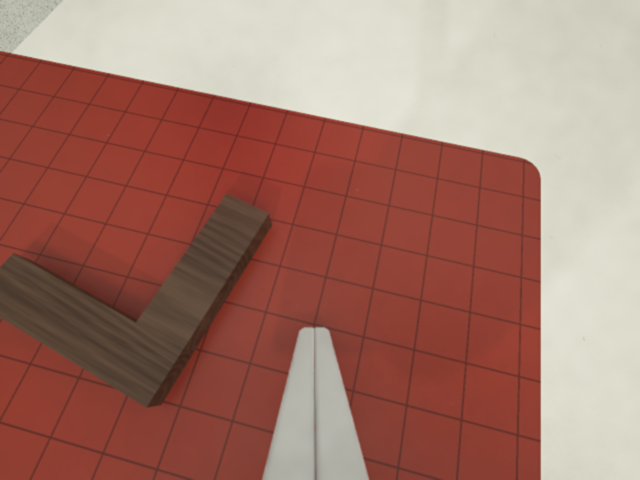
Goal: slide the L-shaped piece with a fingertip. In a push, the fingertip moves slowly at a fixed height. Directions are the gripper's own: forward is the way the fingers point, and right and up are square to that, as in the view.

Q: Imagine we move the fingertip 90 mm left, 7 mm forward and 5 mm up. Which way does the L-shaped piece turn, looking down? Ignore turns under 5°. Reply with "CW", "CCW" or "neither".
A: CW

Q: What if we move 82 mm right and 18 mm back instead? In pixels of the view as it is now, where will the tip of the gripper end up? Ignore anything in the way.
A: [502, 356]

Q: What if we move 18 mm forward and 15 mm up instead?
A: [313, 281]
